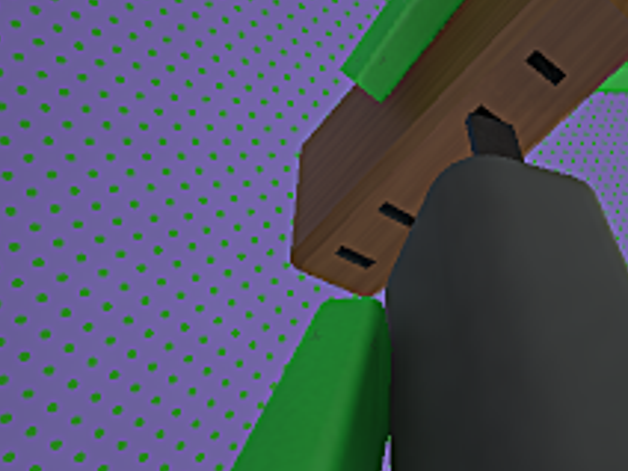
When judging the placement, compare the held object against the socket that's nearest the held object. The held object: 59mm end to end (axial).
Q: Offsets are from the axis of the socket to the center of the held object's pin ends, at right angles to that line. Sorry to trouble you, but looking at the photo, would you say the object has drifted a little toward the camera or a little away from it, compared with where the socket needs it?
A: toward
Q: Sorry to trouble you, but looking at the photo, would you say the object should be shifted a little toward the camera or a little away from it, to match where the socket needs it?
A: away
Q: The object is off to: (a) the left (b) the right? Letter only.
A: a
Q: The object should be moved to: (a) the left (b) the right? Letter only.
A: b
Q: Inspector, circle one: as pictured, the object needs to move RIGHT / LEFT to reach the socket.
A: Right
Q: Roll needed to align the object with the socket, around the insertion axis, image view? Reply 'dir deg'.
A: cw 20
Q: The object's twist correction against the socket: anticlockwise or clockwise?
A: The twist correction is clockwise.
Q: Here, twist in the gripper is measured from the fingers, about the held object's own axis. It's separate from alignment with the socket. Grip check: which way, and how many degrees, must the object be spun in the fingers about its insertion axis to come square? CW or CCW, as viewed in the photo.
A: CCW 28°
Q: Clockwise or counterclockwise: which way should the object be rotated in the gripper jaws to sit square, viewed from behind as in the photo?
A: Counterclockwise
